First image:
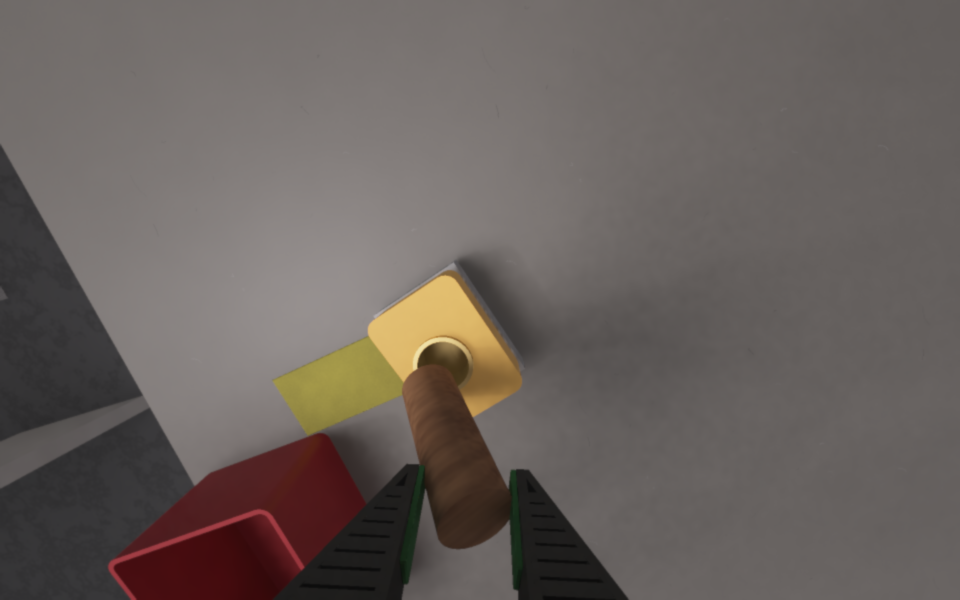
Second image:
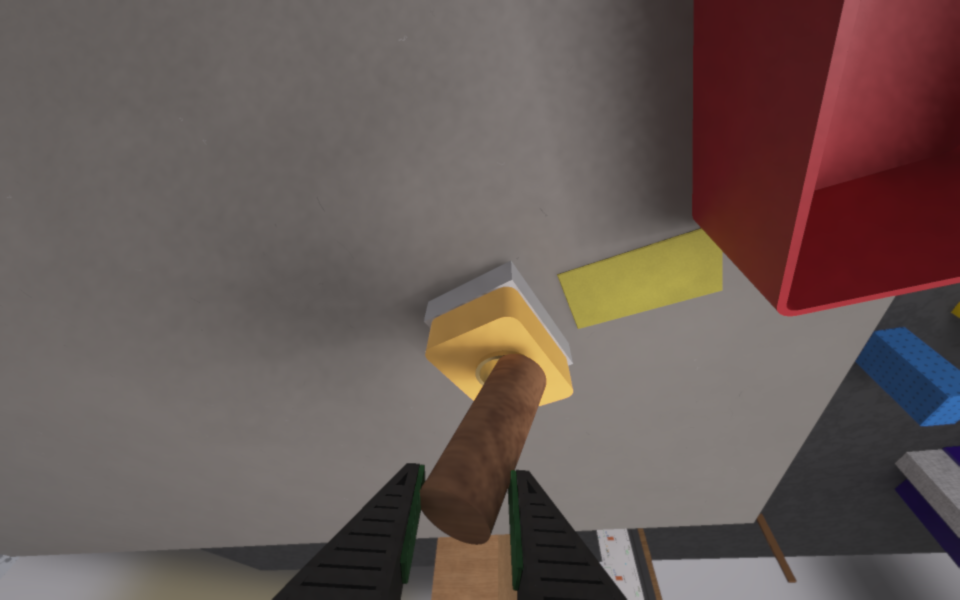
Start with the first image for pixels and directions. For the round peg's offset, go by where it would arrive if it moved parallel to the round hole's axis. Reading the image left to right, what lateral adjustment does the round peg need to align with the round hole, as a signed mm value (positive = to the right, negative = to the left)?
+4 mm
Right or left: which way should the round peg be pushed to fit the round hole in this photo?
It should be pushed to the right.
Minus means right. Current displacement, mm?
4 mm
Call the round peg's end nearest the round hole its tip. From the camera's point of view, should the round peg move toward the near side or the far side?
Toward the near side.
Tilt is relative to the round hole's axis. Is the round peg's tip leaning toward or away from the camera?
It's leaning toward the camera.
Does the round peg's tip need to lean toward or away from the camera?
It needs to lean away from the camera.
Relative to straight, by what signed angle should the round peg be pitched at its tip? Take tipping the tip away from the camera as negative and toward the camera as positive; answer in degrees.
-4°
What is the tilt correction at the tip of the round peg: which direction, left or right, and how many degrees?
Right, 24°
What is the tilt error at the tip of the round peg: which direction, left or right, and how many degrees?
Left, 24°
